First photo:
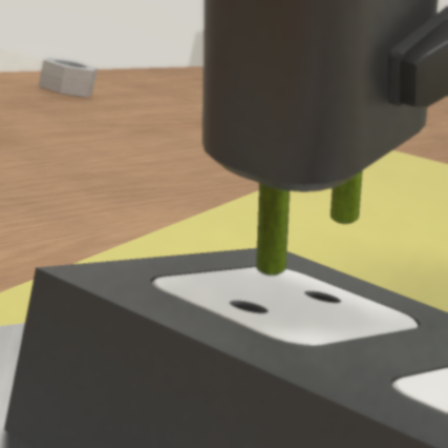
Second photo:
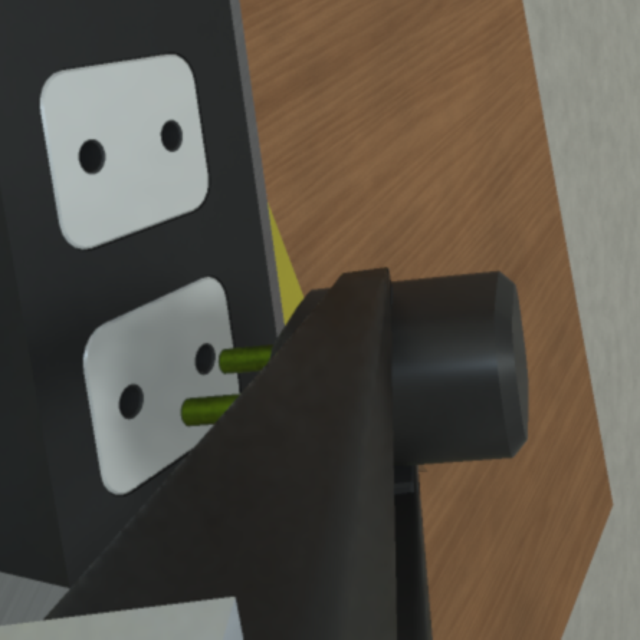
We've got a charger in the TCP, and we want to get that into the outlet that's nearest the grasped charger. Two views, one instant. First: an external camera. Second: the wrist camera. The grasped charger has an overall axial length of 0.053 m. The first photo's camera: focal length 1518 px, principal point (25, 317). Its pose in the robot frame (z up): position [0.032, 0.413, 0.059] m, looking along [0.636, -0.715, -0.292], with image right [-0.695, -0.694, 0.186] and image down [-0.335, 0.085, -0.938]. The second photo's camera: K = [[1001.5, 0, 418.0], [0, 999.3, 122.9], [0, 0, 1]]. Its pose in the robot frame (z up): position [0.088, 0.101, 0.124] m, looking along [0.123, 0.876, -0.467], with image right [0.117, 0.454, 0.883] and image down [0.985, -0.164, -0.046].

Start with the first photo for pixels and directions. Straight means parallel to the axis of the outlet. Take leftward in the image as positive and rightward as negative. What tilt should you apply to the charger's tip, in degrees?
9°
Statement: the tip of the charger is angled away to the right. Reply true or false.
true
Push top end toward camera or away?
away
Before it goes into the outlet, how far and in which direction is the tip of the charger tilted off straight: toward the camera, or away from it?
18° away from the camera
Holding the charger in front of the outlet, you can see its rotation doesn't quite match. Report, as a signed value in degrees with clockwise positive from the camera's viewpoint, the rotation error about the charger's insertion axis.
-3 degrees
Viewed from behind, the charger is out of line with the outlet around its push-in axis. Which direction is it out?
Counterclockwise
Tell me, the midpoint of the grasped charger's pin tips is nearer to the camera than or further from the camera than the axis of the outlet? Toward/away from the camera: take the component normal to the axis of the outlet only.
further
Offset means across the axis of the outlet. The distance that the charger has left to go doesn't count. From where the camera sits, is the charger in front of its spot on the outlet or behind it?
behind
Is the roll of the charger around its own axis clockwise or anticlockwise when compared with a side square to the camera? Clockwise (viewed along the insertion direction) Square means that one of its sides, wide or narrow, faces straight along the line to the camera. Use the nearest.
clockwise
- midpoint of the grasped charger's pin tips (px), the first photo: (308, 243)
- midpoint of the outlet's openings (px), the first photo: (286, 301)
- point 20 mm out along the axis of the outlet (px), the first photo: (319, 170)
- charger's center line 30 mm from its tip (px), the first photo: (319, 50)
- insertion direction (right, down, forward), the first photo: [-0.19, 0.94, 0.29]
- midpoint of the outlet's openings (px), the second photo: (170, 379)
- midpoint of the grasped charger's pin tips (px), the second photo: (204, 385)
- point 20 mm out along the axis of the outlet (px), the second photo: (263, 388)
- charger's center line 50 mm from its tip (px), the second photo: (500, 359)
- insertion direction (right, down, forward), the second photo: [-0.88, 0.05, 0.47]
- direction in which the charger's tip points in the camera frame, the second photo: [-0.98, 0.12, 0.14]
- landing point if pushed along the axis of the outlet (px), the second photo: (163, 381)
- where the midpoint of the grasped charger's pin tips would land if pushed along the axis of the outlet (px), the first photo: (294, 301)
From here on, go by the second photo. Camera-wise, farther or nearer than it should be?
Nearer
